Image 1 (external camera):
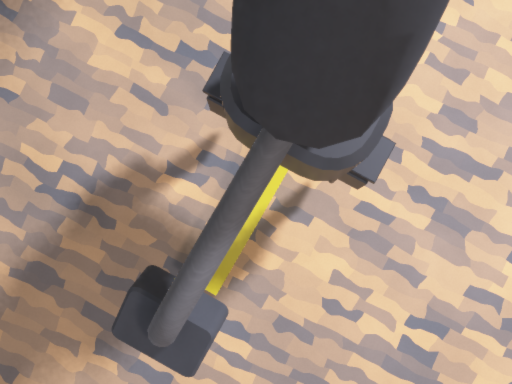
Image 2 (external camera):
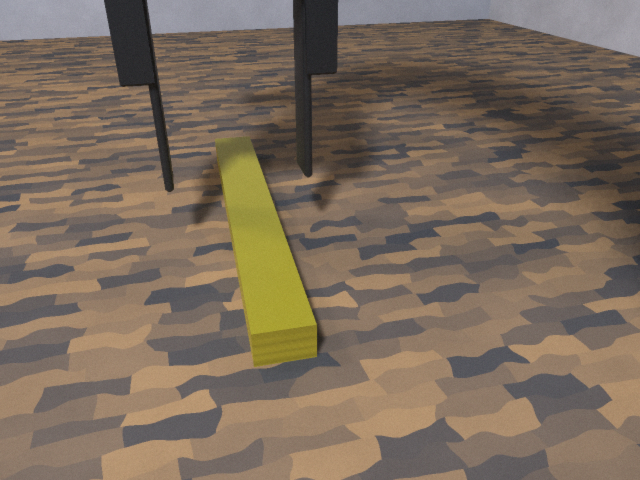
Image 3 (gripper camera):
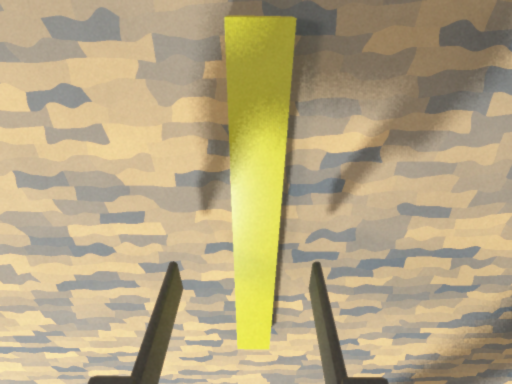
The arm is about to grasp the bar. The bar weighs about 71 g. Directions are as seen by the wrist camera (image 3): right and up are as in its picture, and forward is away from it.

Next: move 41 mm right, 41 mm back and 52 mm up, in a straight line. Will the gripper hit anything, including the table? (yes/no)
no
